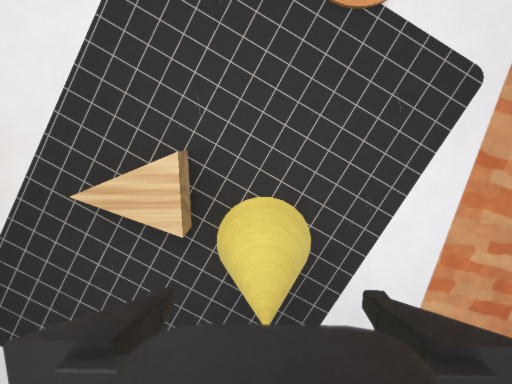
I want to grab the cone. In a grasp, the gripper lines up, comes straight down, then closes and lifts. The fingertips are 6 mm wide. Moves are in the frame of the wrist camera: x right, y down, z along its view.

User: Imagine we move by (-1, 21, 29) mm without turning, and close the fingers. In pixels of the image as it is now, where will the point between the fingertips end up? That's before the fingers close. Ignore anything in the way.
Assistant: (263, 319)

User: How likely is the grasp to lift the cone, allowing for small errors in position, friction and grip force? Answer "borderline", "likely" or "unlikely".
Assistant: likely
